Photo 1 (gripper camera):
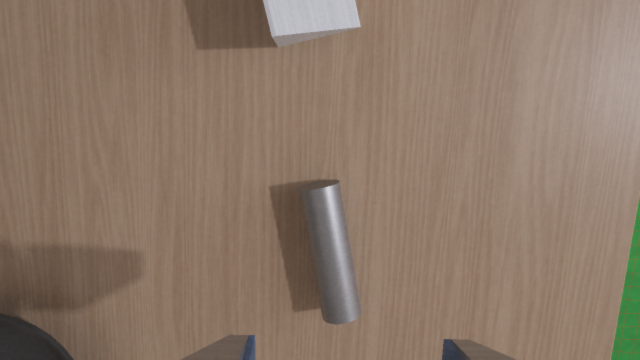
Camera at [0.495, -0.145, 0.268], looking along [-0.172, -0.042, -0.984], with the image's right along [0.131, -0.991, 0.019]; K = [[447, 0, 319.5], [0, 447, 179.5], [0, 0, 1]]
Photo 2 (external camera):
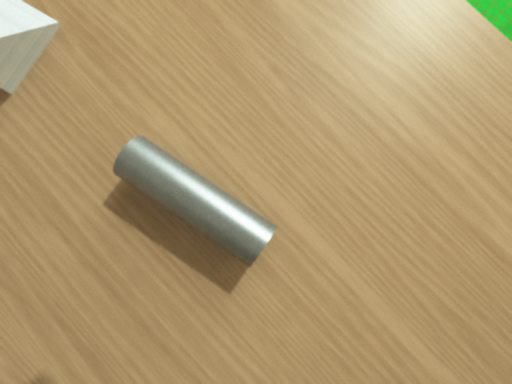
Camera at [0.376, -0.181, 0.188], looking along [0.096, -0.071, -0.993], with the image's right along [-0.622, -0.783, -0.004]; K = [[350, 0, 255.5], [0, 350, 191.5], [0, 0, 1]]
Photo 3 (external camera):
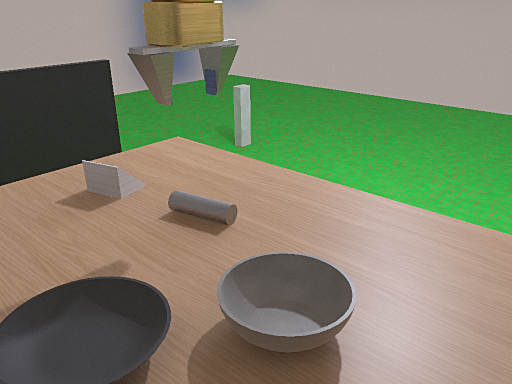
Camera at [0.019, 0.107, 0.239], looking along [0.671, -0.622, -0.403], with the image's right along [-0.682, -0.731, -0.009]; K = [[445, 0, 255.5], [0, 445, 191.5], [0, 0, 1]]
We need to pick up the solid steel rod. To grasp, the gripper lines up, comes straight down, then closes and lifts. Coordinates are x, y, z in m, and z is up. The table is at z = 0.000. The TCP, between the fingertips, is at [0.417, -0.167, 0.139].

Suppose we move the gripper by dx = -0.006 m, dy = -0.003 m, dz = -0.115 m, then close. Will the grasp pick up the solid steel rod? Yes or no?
No
